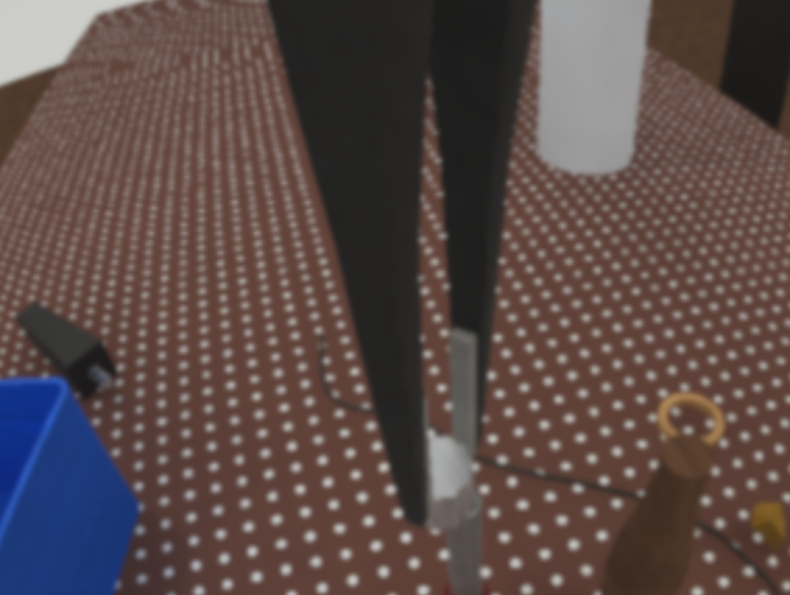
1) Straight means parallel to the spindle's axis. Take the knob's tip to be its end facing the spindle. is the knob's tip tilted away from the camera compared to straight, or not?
yes

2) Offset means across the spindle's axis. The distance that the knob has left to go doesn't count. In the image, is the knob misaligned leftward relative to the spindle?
Yes
